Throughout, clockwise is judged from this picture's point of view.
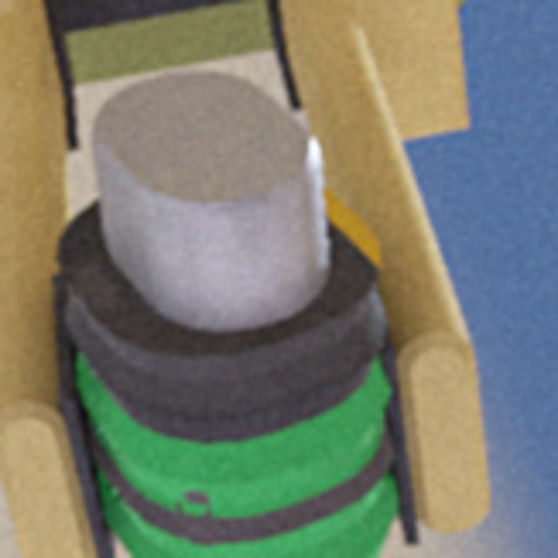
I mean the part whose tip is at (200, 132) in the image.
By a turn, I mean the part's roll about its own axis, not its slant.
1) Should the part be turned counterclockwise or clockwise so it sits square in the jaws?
clockwise

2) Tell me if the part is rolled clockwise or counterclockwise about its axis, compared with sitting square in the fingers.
counterclockwise
